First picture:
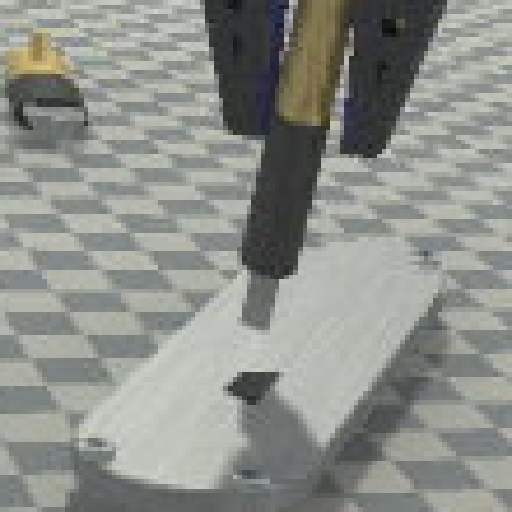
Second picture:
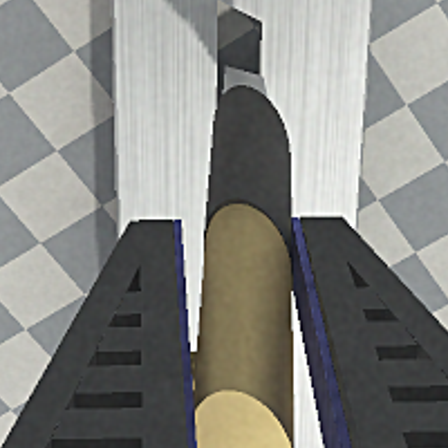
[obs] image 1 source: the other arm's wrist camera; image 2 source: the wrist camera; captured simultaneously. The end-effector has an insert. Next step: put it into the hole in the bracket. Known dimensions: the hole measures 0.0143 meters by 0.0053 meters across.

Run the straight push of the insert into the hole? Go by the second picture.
Not yet. Swing the insert's rear end 6° right and 2° towards the camera, pivoting on its tip. Twist it 13° clockwise, as seen from its rear end. Shift the insert 0.5 mm left and 2.6 mm towards the camera. Then slide it straight in.
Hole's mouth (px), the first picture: (250, 385)
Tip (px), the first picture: (254, 318)
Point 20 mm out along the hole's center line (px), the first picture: (265, 244)
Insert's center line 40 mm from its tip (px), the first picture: (320, 31)
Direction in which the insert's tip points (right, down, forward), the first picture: [-0.24, 0.93, 0.29]
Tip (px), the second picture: (253, 106)
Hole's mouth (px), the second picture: (239, 54)
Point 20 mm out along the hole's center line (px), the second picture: (253, 134)
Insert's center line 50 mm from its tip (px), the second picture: (243, 426)
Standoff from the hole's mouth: 8.7 mm
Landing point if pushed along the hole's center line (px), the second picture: (247, 73)
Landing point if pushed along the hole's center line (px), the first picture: (248, 378)

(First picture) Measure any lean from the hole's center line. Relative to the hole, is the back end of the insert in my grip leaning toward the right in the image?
Yes

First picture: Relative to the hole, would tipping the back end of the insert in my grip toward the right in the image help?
No
